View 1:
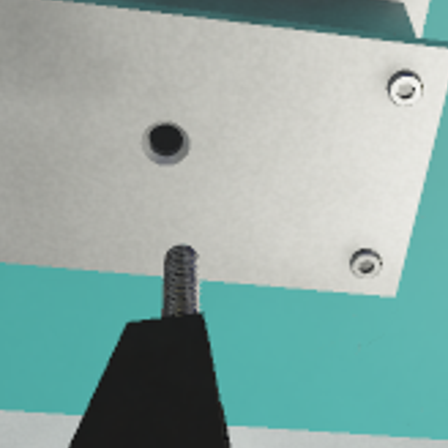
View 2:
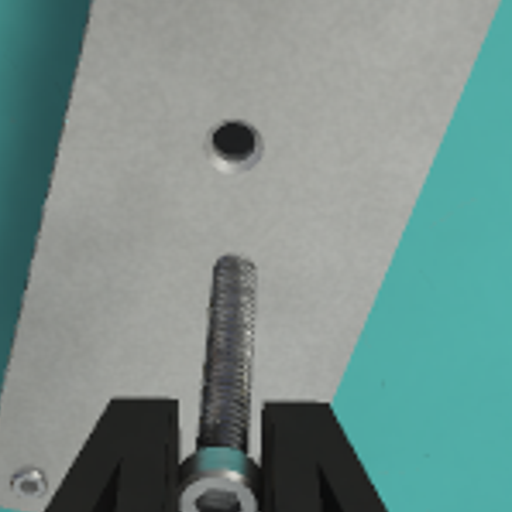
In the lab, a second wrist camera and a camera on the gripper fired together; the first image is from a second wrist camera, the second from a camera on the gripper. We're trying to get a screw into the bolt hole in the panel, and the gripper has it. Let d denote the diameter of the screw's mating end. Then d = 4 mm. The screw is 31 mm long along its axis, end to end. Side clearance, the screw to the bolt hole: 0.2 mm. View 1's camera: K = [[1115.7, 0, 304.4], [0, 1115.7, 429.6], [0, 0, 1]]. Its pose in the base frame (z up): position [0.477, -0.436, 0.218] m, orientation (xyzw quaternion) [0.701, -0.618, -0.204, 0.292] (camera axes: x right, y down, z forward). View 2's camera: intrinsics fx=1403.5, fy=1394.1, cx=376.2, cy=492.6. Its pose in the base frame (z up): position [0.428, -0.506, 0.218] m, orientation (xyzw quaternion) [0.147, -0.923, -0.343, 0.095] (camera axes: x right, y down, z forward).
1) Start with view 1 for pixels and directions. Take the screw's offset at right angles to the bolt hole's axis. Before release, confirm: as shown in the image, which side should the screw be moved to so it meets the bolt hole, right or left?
Left
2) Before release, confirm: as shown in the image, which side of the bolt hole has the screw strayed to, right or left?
Right
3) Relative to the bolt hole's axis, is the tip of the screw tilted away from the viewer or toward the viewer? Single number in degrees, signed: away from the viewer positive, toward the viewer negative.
2
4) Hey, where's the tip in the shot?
(182, 258)
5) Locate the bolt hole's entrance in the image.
(165, 143)
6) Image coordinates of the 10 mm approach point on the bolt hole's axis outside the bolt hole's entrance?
(164, 182)
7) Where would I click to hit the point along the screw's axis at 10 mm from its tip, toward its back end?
(180, 308)
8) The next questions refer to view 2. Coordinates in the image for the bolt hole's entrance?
(233, 146)
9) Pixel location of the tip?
(234, 271)
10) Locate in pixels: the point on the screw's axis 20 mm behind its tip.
(224, 411)
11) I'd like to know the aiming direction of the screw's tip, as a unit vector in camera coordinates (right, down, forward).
[-0.04, -0.66, 0.75]
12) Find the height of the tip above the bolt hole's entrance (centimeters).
2.75 cm
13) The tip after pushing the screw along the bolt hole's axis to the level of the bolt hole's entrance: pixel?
(235, 126)
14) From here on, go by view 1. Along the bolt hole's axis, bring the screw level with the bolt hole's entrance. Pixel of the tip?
(183, 142)
